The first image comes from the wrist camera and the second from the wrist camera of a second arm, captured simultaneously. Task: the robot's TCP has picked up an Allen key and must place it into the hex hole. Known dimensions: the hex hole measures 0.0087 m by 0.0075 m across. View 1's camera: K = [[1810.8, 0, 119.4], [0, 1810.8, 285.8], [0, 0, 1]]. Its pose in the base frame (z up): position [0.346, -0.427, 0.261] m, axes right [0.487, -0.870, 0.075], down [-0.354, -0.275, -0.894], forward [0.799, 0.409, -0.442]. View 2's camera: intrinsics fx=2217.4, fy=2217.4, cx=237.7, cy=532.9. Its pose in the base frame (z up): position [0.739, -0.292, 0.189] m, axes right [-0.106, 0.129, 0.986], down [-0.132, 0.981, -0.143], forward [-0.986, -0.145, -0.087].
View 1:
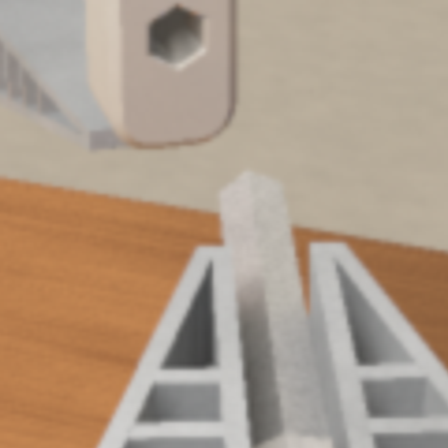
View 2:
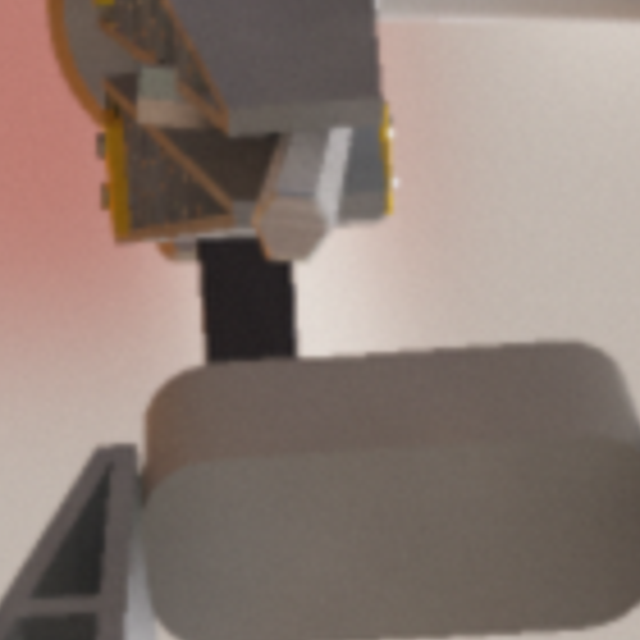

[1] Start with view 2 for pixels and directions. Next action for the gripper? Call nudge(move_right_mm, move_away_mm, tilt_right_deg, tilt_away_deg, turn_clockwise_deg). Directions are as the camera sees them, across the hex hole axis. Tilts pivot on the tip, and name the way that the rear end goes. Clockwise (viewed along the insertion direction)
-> nudge(3.1, -3.1, -4, -14, 8)
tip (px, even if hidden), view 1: (252, 203)
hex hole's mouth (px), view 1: (177, 37)
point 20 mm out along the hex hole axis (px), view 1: (217, 91)
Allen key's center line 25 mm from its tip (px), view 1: (265, 291)
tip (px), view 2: (292, 227)
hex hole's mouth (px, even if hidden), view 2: (349, 437)
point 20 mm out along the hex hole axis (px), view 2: (335, 321)
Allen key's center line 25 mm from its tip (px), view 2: (305, 177)
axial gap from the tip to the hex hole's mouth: 46.1 mm
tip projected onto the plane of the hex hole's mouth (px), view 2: (315, 473)
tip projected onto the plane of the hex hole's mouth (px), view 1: (154, 60)

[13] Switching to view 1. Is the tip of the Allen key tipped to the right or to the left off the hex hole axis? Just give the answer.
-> right

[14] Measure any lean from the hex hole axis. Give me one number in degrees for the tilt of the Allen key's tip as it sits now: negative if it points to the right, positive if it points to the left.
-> -14°

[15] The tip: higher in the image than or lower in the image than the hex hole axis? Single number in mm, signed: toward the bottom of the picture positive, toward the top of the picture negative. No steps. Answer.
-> 3.0
